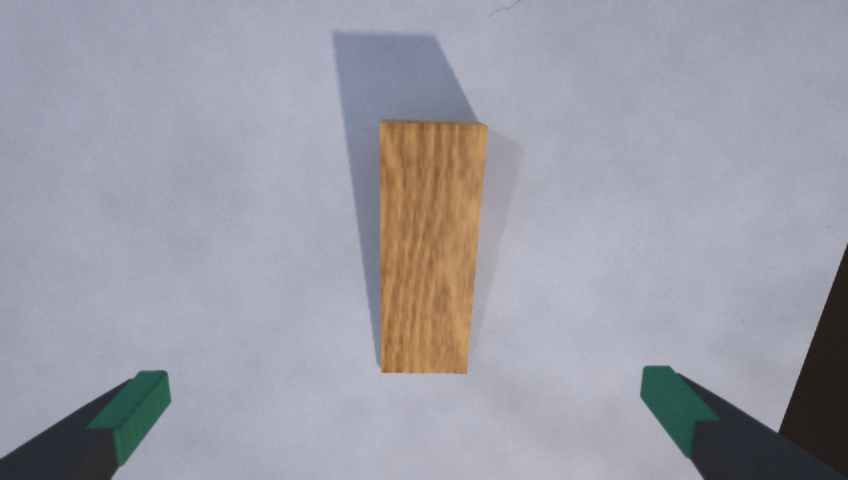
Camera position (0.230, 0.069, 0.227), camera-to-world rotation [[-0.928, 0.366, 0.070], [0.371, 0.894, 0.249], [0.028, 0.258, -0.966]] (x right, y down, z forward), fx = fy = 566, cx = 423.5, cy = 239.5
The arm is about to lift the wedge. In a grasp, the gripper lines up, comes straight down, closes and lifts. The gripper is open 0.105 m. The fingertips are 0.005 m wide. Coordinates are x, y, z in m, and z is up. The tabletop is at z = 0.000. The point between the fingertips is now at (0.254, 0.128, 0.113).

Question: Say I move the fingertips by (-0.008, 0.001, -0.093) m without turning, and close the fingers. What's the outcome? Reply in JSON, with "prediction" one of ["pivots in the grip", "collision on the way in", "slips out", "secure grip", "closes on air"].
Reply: {"prediction": "closes on air"}

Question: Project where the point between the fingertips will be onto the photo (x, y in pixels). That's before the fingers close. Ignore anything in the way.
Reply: (427, 255)

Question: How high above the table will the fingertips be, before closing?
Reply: 0.020 m
